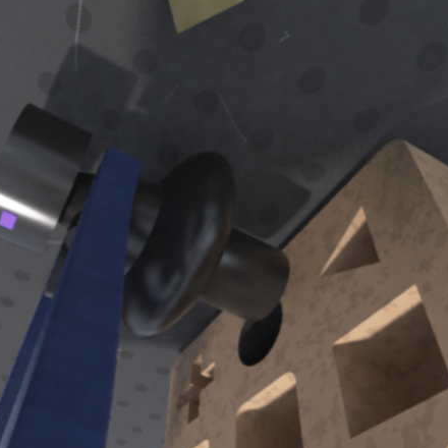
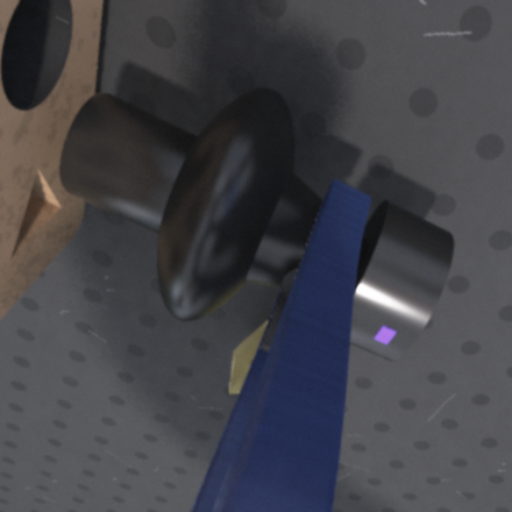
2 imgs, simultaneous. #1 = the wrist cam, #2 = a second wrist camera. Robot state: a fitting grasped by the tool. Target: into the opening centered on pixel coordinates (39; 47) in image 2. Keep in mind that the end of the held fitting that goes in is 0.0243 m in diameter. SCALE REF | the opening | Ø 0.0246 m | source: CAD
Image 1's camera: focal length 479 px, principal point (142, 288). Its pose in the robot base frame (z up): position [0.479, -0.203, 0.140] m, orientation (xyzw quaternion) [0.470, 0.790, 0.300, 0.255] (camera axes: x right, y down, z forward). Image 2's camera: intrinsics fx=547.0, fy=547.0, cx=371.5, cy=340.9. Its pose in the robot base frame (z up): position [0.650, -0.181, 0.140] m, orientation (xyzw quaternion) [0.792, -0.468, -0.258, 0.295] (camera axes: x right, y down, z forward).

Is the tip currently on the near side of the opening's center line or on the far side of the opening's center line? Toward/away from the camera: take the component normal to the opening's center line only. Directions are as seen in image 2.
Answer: Far side
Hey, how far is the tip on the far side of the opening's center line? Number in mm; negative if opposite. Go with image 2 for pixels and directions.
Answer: 11
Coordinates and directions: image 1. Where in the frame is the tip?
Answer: (266, 286)
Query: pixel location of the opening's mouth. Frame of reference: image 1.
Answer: (259, 330)
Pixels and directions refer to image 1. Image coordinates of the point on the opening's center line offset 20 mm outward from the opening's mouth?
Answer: (208, 309)
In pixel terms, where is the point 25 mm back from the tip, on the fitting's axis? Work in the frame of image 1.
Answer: (196, 255)
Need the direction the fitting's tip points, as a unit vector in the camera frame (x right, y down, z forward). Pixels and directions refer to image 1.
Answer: [0.90, 0.38, 0.23]
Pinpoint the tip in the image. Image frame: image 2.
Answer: (86, 143)
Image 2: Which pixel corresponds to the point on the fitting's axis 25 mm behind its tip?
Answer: (193, 192)
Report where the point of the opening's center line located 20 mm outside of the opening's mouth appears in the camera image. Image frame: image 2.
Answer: (139, 97)
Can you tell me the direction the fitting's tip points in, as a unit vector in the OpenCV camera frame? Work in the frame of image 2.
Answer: [-0.89, -0.39, -0.23]
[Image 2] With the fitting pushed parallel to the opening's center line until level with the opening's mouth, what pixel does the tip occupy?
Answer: (41, 122)
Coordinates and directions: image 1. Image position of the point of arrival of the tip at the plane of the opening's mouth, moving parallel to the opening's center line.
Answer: (292, 298)
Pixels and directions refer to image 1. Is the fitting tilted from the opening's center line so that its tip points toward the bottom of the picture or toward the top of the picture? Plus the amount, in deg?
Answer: 0°
